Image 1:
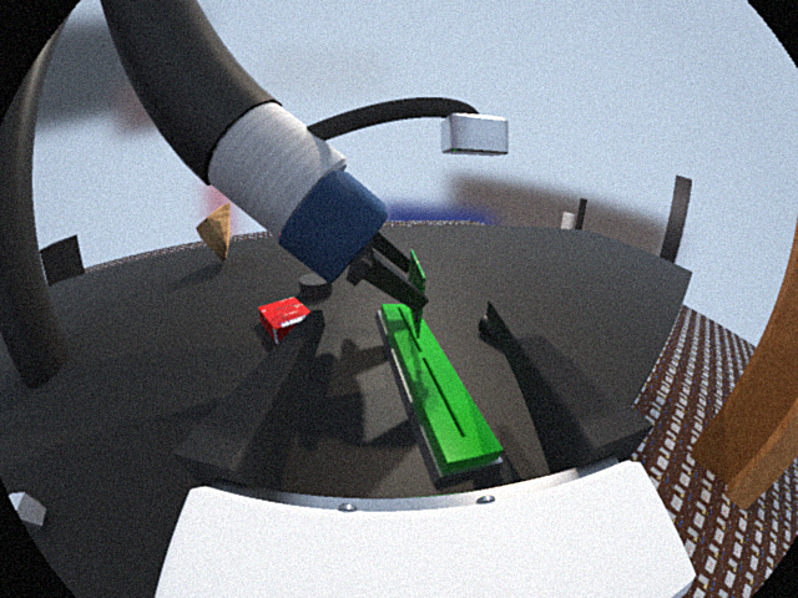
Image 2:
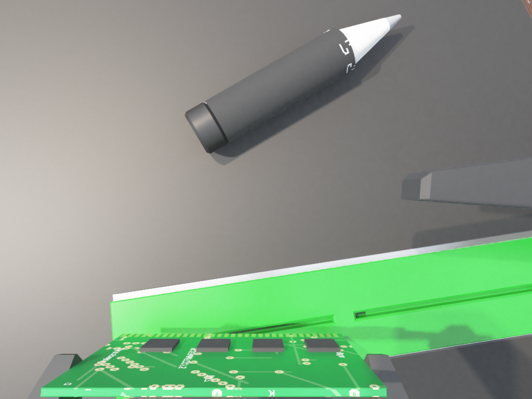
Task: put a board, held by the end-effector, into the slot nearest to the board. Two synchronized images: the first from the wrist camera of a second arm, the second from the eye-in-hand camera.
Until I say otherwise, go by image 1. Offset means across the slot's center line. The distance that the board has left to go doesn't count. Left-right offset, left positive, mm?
-1.1 mm
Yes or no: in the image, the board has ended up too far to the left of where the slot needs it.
No
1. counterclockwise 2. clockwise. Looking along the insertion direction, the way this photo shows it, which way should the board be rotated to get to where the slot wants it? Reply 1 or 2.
1
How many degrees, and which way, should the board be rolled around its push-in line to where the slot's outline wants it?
9° counterclockwise.
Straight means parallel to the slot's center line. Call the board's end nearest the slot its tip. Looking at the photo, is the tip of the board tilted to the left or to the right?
To the right.
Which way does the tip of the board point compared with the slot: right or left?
Right
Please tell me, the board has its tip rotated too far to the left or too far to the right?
Too far to the right.
